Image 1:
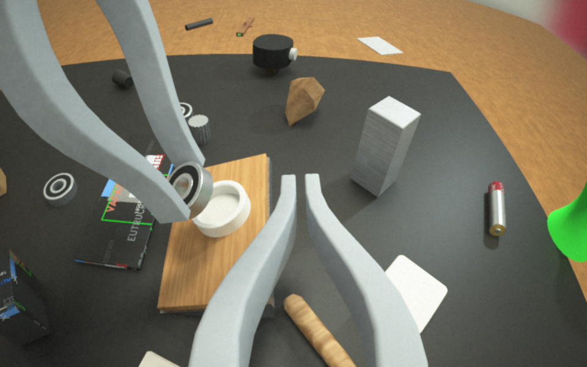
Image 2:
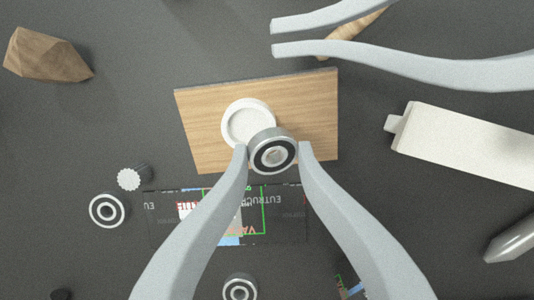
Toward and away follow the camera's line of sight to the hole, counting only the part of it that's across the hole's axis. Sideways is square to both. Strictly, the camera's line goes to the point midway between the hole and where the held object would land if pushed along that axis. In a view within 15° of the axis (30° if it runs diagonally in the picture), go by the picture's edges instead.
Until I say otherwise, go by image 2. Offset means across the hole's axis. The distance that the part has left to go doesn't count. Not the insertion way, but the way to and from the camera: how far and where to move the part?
1.8 mm farther from the camera
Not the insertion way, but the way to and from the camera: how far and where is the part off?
1.8 mm too close to the camera
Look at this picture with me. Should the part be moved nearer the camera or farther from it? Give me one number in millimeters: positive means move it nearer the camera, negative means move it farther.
-1.8 mm
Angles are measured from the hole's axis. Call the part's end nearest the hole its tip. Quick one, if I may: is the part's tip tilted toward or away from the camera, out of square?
Toward
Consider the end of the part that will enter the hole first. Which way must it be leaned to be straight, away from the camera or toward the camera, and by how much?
Away from the camera, 13°
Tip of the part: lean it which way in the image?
Right
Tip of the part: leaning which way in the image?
Left
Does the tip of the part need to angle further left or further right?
Further right
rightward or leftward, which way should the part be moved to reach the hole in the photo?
leftward
